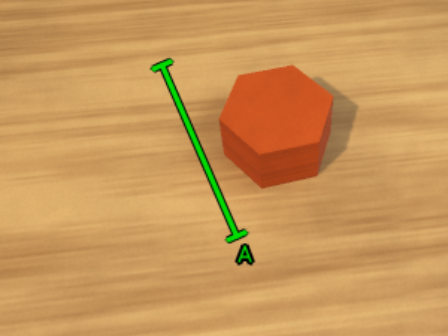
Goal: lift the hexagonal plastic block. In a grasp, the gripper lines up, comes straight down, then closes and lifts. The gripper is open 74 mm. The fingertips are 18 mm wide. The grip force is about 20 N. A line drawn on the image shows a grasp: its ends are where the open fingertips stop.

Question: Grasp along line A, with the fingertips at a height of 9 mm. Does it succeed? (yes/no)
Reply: no
